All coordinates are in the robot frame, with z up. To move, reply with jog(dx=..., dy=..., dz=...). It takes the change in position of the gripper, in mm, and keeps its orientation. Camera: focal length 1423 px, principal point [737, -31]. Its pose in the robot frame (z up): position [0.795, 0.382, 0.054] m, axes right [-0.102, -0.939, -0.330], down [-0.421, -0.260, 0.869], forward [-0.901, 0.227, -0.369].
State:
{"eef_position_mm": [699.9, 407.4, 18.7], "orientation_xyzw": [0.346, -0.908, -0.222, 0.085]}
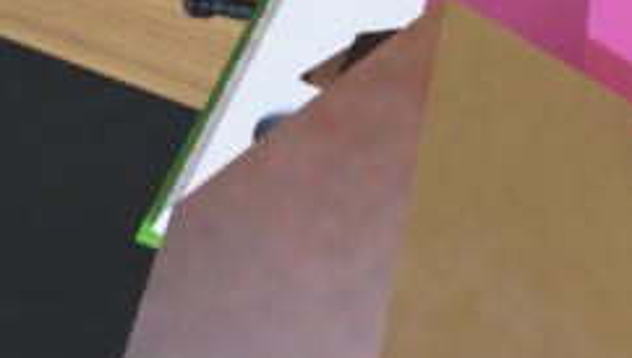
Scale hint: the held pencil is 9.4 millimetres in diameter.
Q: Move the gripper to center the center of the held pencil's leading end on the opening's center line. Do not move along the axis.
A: jog(dx=-2.1, dy=-3.4, dz=1.0)
